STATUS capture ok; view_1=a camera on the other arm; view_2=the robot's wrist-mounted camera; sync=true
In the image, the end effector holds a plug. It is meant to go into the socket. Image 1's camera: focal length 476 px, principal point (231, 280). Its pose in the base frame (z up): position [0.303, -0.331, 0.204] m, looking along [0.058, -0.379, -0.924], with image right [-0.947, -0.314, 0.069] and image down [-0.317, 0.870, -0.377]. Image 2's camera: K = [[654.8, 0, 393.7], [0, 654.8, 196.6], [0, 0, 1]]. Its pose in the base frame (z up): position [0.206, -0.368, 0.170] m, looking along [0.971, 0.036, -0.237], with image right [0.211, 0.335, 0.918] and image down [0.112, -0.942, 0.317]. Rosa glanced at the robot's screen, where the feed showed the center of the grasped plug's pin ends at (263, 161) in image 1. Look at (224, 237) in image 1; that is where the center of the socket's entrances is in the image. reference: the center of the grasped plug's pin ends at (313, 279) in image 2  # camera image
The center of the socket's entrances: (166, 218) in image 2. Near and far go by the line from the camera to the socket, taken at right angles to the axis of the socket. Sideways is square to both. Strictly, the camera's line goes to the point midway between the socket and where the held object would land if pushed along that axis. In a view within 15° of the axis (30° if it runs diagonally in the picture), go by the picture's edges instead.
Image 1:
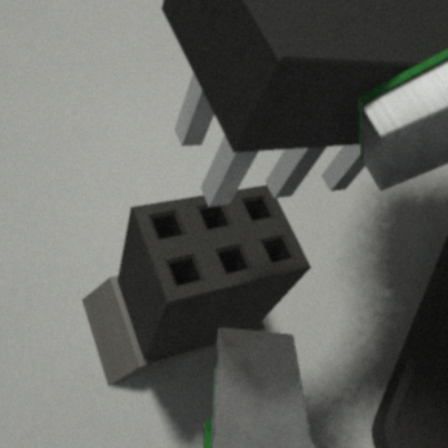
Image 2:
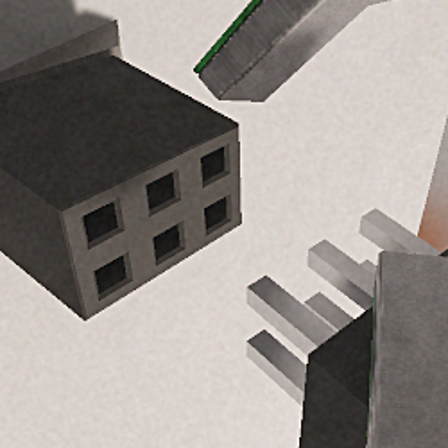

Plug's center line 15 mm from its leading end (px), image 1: (305, 90)
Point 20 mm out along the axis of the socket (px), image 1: (251, 184)
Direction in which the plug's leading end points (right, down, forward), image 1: [-0.34, 0.48, 0.81]
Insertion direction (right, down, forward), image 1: [-0.28, 0.44, 0.85]
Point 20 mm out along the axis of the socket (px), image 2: (244, 271)
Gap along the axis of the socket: 32 mm
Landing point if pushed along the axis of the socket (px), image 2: (181, 194)
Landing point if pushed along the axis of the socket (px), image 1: (215, 253)
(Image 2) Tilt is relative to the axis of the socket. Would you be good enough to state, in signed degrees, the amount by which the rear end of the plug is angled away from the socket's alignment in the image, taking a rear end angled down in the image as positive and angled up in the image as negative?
+5°
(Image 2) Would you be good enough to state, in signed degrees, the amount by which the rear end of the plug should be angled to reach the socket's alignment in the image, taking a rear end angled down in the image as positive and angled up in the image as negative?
-5°
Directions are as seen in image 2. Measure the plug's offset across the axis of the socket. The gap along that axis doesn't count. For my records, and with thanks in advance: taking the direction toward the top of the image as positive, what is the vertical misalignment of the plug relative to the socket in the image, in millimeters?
+5 mm
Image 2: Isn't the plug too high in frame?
Yes
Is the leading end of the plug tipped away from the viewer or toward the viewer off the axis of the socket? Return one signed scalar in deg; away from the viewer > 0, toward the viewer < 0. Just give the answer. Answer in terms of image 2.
1
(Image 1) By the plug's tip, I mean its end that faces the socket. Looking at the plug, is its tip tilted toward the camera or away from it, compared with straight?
toward
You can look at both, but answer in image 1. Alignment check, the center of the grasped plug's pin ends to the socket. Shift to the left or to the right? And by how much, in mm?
0 mm
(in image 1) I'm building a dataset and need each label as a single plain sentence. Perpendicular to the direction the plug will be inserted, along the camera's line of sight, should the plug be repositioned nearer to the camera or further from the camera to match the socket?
It should be repositioned further from the camera.
